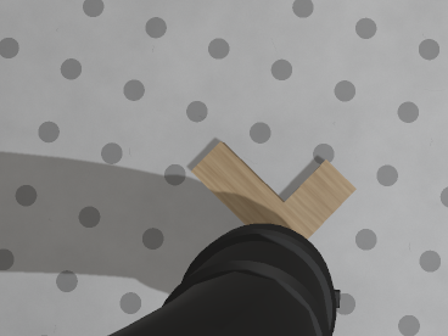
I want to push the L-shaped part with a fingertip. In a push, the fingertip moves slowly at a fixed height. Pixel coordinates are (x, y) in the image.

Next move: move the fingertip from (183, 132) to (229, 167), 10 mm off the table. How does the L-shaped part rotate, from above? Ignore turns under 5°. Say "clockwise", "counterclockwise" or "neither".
neither
